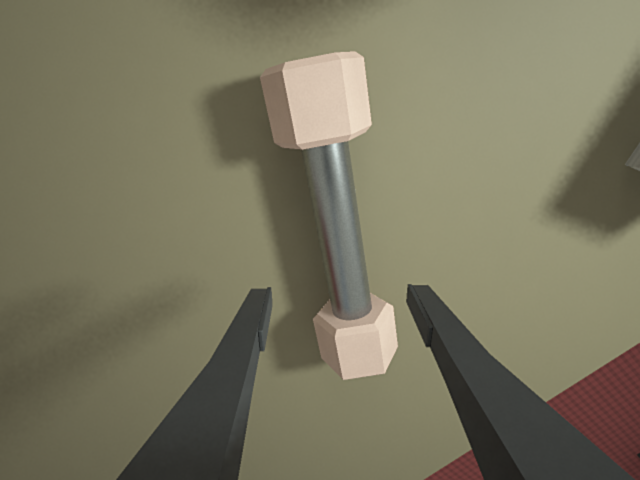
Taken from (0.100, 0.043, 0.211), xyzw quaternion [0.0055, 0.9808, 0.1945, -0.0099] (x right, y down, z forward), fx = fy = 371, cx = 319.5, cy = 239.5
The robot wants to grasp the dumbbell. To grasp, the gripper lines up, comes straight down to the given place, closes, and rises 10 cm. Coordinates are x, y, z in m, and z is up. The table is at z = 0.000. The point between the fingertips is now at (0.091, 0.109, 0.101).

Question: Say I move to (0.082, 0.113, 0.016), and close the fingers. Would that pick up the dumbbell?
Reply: Yes

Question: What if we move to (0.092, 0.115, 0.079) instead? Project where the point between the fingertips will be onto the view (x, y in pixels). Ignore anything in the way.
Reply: (333, 280)

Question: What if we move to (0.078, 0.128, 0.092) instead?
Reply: (370, 326)

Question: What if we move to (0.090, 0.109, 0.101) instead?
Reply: (343, 294)

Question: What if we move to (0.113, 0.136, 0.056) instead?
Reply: (286, 296)

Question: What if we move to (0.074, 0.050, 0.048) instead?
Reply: (375, 105)

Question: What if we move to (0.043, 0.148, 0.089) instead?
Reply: (452, 359)

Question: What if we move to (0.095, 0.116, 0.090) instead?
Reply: (326, 295)

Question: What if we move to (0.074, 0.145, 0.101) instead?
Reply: (383, 377)
